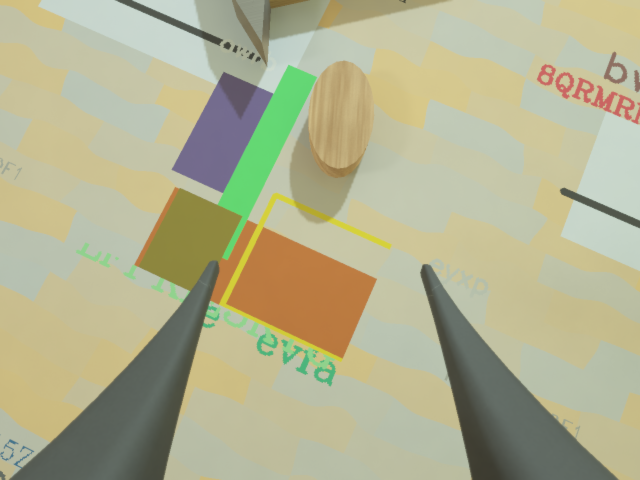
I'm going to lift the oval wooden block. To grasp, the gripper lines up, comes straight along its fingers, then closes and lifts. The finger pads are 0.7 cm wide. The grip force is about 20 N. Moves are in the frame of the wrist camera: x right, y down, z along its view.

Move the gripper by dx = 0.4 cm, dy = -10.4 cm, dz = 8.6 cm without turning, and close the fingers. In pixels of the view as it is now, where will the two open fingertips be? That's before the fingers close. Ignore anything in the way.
(266, 91) and (387, 93)

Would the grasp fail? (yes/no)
no

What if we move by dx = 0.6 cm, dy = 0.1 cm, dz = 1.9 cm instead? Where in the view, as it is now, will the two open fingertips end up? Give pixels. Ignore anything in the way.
(244, 263) and (421, 266)

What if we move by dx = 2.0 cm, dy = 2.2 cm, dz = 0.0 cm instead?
(272, 322) and (474, 325)

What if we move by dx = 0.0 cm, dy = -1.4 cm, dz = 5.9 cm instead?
(250, 232) and (389, 234)

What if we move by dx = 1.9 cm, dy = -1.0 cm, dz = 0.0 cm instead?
(270, 239) and (472, 242)

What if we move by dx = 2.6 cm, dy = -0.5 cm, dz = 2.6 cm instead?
(293, 250) and (462, 253)

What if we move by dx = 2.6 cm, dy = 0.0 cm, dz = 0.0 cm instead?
(287, 265) and (489, 268)

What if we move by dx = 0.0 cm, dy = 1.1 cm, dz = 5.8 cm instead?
(250, 277) and (389, 279)

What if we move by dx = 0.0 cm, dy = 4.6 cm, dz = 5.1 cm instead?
(247, 343) and (392, 345)
